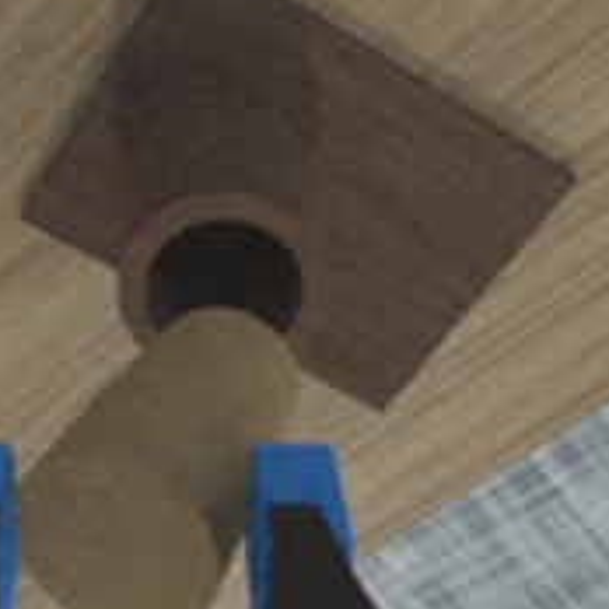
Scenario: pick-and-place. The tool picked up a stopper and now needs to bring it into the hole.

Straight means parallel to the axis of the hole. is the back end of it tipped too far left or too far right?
left

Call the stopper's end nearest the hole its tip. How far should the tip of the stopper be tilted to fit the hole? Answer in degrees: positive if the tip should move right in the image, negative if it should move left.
-20°

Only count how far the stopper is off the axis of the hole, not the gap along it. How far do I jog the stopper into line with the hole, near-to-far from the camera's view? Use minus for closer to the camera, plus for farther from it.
+1.3 mm

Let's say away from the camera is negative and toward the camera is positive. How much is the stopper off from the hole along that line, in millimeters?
+1.3 mm

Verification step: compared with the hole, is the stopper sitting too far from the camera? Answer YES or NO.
NO
